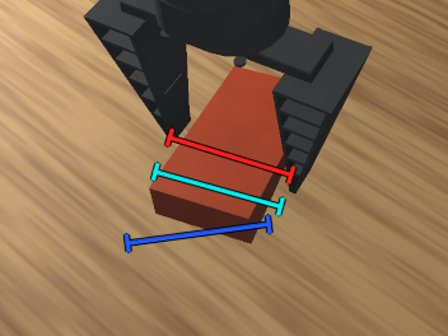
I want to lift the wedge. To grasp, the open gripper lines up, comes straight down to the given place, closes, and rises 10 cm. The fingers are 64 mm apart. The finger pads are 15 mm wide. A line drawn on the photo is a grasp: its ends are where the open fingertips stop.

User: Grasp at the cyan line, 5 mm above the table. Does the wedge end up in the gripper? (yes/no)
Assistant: yes
